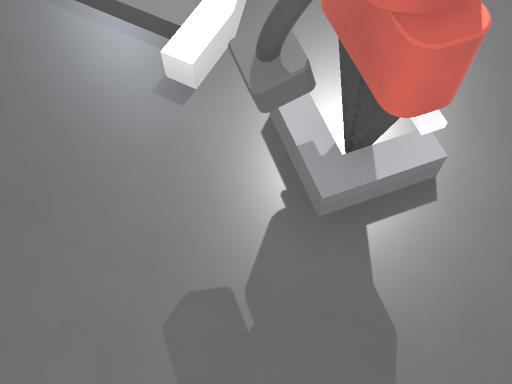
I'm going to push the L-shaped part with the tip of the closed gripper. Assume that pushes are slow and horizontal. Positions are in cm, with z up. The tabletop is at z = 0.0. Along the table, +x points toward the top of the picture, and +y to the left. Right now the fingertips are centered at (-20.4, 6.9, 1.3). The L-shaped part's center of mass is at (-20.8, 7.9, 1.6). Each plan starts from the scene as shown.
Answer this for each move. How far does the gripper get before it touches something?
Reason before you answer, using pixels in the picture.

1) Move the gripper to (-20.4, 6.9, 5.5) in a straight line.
Path of the gripper's tip: (354, 151) to (363, 120)
Height above the table: 1.3 cm to 5.5 cm
Nothing is in the way.
Answer: All the way

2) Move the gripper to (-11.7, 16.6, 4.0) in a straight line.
Path of the gripper's tip: (354, 151) to (234, 47)
Height above the table: 1.3 cm to 4.0 cm
After 2.2 cm, a finger hits the L-shaped part at (325, 124).
Answer: About 2.2 cm

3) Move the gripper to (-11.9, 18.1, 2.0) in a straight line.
Path of the gripper's tip: (354, 151) to (218, 65)
Height above the table: 1.3 cm to 2.0 cm
After 1.8 cm, a finger hits the L-shaped part at (328, 128).
Answer: About 1.8 cm

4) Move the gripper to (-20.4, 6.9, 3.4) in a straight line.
Path of the gripper's tip: (354, 151) to (358, 136)
Height above the table: 1.3 cm to 3.4 cm
Nothing is in the way.
Answer: All the way

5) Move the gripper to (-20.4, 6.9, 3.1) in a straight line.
Path of the gripper's tip: (354, 151) to (357, 138)
Height above the table: 1.3 cm to 3.1 cm
Nothing is in the way.
Answer: All the way
